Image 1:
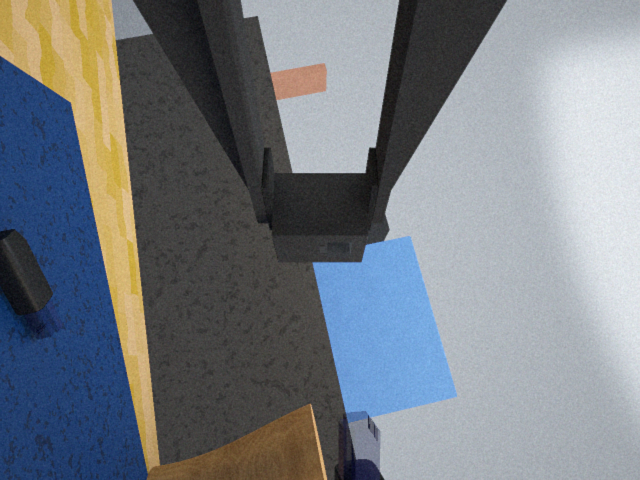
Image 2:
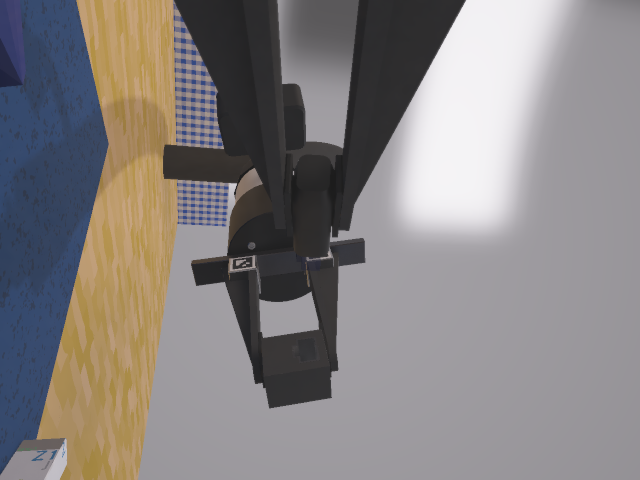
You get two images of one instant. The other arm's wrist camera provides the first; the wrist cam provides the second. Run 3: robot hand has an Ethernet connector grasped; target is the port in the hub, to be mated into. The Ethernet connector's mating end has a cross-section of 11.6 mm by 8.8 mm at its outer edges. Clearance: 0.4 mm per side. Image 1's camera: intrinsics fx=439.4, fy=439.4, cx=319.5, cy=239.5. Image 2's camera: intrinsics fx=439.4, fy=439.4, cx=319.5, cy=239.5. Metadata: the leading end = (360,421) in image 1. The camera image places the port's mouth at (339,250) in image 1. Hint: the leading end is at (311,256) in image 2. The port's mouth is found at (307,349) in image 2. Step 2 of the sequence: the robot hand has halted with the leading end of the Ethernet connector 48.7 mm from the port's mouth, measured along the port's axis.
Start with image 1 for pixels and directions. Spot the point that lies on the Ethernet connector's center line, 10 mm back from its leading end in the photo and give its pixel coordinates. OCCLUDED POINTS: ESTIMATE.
(360,457)

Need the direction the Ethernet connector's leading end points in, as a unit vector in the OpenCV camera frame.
[0.00, -1.00, -0.06]

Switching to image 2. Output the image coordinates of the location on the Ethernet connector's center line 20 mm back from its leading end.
(312,228)

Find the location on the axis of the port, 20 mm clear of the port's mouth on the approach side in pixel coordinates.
(304,315)

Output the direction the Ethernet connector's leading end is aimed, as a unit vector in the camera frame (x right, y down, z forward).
[-0.03, 0.50, 0.87]

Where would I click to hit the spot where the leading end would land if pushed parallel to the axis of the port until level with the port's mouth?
(318,348)

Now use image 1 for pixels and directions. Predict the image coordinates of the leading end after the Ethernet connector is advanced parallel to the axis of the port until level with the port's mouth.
(355,250)

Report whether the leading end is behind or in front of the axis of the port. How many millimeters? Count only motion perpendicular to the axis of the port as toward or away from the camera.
1 mm behind

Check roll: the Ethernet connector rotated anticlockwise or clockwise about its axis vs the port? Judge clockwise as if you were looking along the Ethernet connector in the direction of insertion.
clockwise

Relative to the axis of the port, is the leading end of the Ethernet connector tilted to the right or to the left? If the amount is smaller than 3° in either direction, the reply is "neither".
neither

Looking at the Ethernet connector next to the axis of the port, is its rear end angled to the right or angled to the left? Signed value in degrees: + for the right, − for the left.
-1

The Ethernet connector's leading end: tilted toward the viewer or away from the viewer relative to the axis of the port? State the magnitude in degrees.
27° toward

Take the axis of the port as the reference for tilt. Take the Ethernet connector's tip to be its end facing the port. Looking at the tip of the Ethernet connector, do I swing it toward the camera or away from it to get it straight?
Away

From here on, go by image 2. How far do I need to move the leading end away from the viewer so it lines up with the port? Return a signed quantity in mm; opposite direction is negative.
0

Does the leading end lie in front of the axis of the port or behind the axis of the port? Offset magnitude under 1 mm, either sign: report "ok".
ok

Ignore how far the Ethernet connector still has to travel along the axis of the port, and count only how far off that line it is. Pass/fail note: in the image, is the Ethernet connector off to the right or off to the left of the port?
Off to the right

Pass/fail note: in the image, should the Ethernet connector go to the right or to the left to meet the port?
To the left
